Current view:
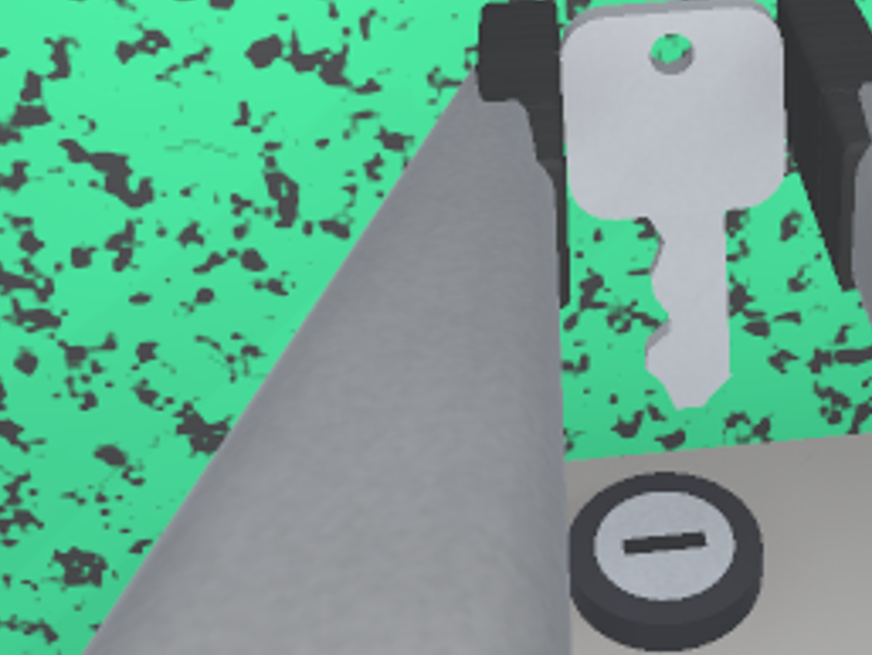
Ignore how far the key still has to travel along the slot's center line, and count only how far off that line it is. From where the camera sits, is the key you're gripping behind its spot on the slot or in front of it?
In front

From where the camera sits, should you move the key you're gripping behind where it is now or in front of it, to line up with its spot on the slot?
Behind

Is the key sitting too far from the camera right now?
No

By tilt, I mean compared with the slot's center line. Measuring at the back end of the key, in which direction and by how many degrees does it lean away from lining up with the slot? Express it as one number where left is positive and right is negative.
+2°

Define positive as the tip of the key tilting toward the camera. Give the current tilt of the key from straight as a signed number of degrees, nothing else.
2

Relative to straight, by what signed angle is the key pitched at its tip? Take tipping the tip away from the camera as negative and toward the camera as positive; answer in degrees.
+2°

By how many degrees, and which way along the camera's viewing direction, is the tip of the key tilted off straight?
2° toward the camera

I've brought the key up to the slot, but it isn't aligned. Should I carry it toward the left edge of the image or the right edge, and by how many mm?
The left edge, 2.4 mm
